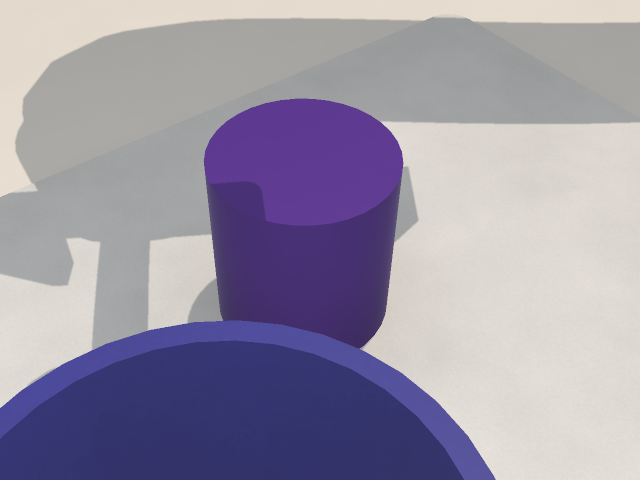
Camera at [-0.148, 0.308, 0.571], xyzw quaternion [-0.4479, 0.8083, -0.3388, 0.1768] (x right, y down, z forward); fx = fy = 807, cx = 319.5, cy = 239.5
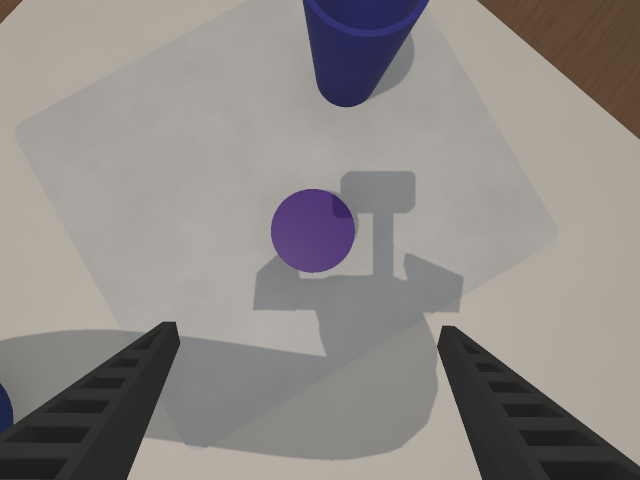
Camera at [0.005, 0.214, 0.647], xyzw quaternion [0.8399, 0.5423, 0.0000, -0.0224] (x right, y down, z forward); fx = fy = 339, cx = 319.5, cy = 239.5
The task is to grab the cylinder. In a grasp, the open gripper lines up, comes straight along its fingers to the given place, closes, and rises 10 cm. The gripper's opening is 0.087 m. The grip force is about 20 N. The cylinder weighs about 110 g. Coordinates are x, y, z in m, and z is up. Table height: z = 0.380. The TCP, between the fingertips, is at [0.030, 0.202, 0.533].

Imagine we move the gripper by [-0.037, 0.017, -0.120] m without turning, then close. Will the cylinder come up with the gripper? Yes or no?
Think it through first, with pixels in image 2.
Open fingertips: [248, 232] and [374, 234]
Their height above the table: 0.033 m
Way in: clear.
The fingers overlap it by 0.030 m from their tips.
Width at the pads: 0.051 m
Once gripped, the pads press on it head-on.
Weight: about 110 g
Center of mass: [312, 233]
The pads can hold that.
Answer: Yes

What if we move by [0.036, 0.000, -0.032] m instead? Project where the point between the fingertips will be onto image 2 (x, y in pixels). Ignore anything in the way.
[345, 394]

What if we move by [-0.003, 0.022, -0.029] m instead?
[354, 289]

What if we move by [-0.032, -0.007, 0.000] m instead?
[252, 254]

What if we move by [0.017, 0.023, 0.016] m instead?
[405, 368]

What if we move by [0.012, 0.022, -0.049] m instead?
[363, 313]

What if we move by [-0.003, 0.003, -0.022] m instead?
[313, 310]

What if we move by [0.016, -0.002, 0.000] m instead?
[323, 381]

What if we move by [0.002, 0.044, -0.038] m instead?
[401, 276]
